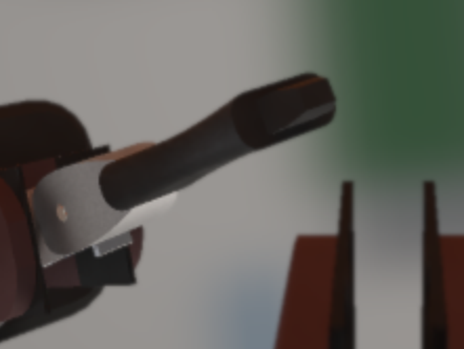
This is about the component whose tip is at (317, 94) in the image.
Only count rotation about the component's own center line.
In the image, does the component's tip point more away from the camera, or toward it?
toward
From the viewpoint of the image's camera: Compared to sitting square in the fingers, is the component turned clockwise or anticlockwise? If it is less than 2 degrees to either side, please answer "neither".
anticlockwise
